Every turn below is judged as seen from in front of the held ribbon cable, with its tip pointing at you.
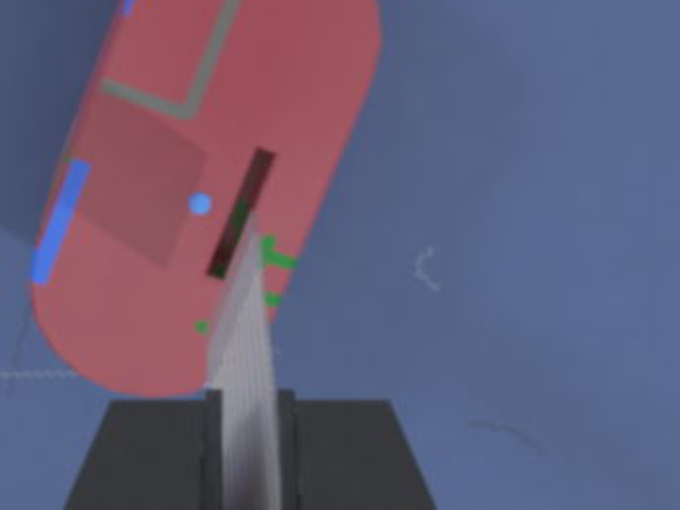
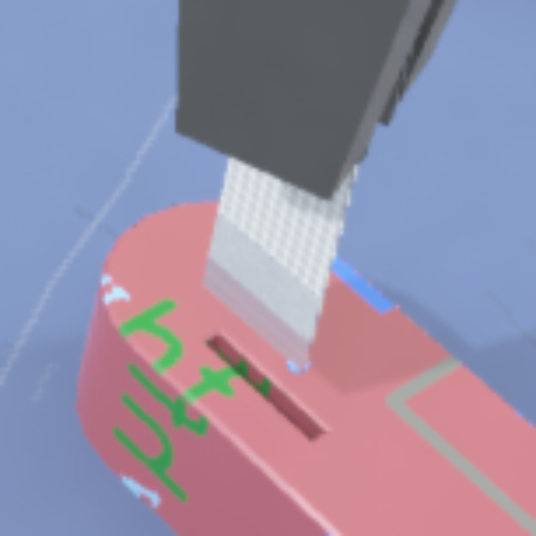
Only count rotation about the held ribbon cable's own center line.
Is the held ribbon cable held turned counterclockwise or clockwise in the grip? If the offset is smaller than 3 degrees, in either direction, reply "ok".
counterclockwise
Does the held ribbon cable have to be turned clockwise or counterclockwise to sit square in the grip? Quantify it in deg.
20 degrees clockwise
